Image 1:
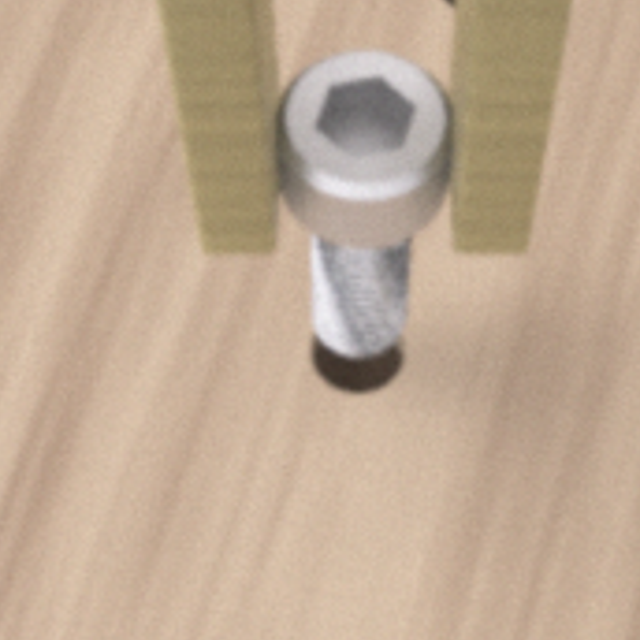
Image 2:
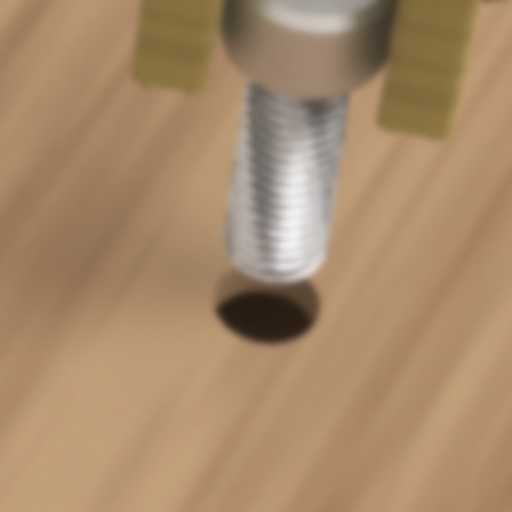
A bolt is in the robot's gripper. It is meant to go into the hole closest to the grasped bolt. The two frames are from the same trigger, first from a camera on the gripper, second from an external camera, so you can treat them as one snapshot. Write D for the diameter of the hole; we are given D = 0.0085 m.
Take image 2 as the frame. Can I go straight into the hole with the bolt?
Yes. It's lined up and straight, so guide it straight in.
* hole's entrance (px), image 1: [358, 350]
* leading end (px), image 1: [359, 316]
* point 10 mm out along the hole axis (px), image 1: [358, 300]
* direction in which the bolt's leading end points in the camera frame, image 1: [-0.02, 0.23, 0.97]
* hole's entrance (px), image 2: [266, 302]
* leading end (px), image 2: [274, 246]
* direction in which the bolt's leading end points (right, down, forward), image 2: [-0.03, 0.66, 0.75]
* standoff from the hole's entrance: 6.8 mm
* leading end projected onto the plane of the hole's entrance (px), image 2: [265, 302]
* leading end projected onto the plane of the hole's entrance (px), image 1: [359, 350]
